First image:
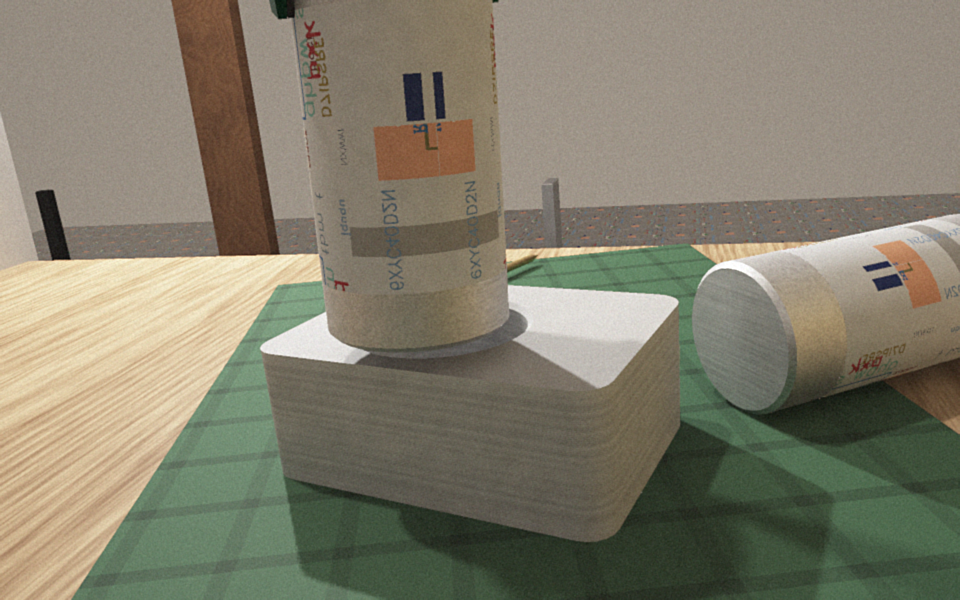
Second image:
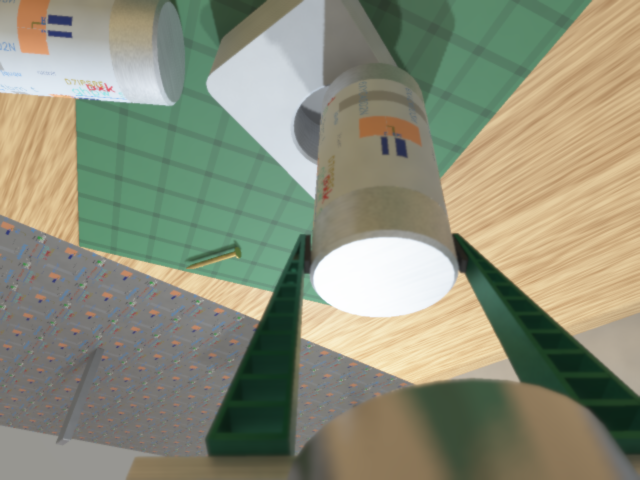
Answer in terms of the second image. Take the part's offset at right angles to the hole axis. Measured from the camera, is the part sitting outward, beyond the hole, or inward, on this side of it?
Inward

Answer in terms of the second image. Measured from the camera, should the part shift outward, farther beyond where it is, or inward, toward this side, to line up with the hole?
Outward

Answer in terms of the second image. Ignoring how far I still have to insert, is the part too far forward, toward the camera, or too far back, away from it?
It's too far forward.

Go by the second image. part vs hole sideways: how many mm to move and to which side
19.7 mm, left

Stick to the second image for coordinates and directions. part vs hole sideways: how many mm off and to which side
19.7 mm, right

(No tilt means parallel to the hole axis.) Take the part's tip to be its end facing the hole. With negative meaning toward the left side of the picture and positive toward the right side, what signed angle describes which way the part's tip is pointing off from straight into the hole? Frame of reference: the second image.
+2°

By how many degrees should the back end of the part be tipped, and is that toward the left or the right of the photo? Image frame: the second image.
2°, toward the right.
